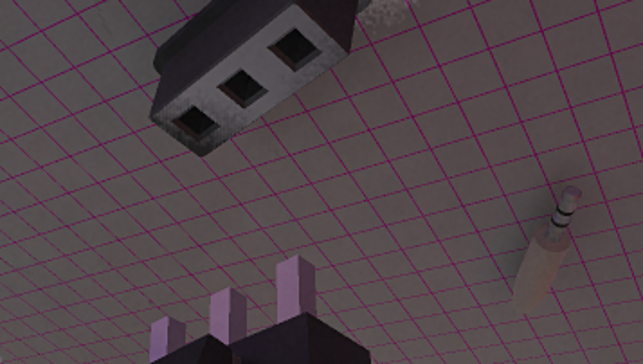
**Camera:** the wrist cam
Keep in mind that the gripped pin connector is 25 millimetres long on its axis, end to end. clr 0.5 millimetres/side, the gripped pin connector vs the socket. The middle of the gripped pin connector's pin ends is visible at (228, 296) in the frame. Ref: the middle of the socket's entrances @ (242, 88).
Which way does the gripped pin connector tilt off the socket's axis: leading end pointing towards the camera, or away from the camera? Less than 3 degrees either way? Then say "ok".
ok

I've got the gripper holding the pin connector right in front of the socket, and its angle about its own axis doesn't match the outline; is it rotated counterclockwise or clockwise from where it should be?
It's rotated 7° clockwise from where it should be.

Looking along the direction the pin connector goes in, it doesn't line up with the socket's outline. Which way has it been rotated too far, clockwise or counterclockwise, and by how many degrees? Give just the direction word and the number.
clockwise 7

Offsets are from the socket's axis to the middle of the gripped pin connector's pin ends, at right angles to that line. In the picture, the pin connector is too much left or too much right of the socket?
Too much right

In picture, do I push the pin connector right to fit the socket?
No

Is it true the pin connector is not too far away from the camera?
No

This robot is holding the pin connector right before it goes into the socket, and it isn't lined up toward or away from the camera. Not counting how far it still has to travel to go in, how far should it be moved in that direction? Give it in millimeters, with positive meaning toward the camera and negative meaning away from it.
+2 mm

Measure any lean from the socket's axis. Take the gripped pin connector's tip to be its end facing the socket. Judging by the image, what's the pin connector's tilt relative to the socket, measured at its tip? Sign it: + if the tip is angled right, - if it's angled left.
-10°

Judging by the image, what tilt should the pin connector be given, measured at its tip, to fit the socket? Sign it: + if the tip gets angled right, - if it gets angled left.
10°
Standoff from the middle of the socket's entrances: 38 mm
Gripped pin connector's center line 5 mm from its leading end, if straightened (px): (222, 326)
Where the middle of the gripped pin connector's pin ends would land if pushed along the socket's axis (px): (269, 104)
